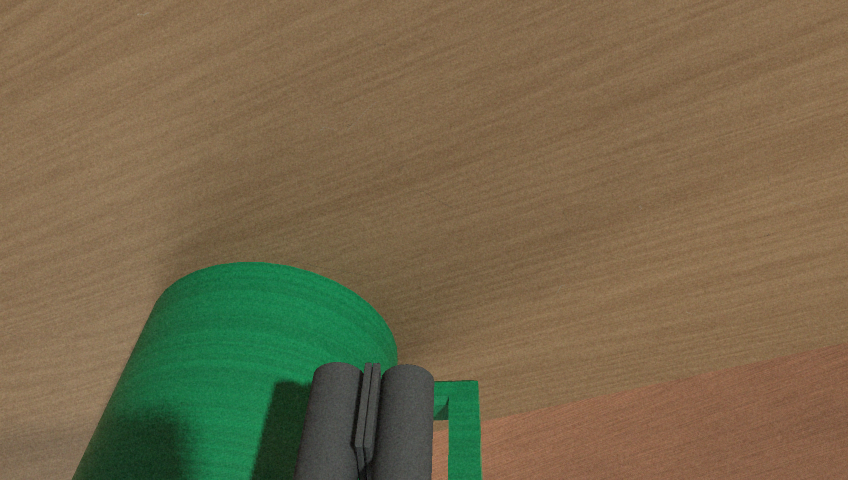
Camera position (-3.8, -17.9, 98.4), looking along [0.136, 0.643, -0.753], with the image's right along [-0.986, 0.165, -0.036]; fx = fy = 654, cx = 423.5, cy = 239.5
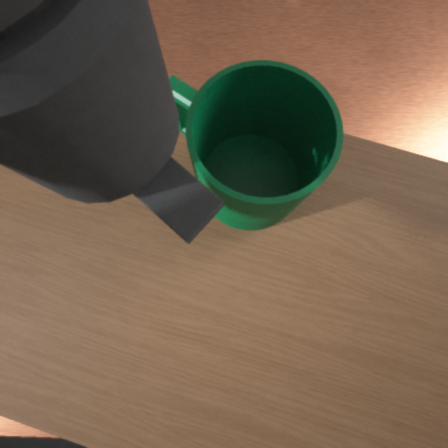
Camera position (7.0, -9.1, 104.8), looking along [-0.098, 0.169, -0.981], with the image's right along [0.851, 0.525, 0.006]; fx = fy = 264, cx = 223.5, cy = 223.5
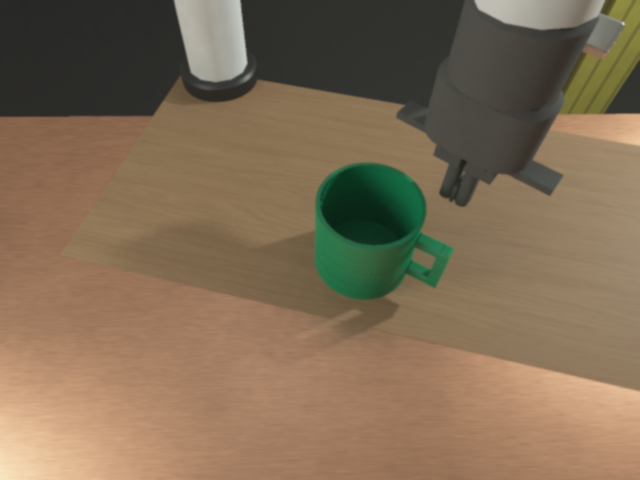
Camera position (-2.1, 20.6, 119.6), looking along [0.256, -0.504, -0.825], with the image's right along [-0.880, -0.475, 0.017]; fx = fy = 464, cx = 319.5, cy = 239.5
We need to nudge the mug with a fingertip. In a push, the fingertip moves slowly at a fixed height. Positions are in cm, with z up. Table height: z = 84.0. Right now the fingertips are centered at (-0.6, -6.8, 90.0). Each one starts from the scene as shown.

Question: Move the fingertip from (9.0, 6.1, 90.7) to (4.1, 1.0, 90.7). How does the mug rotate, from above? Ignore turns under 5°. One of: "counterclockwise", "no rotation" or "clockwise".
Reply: counterclockwise

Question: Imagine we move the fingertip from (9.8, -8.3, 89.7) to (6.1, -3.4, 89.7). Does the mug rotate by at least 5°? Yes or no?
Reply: No

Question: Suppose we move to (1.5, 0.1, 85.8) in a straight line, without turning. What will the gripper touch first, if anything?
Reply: The mug
